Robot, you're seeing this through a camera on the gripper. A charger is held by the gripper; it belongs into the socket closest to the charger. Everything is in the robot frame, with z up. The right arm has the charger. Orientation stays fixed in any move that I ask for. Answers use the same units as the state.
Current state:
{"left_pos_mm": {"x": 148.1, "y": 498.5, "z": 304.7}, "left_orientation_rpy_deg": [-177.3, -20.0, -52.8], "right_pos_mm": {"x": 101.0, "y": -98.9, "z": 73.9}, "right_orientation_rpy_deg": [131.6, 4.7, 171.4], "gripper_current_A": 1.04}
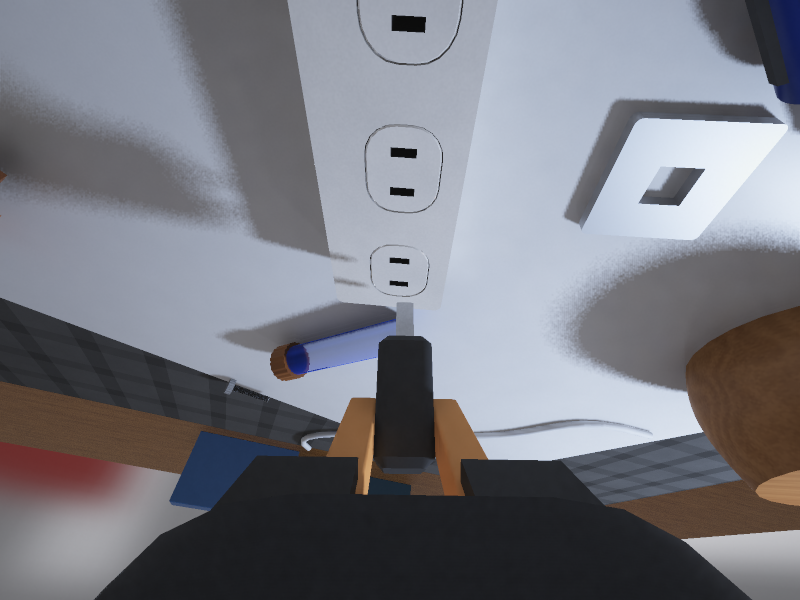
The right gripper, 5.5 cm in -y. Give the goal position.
{"x": 101.0, "y": -153.9, "z": 73.9}
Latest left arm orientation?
[-177.3, -20.0, -52.8]
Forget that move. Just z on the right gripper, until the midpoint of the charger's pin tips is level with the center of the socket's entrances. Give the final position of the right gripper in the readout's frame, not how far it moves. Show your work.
Now at {"x": 101.0, "y": -98.9, "z": 73.9}
Move by {"x": 0.0, "y": 0.0, "z": -12.5}
x: 101.0 + 0.0 = 101.0
y: -98.9 + 0.0 = -98.9
z: 73.9 - 12.5 = 61.4
=> {"x": 101.0, "y": -98.9, "z": 61.4}
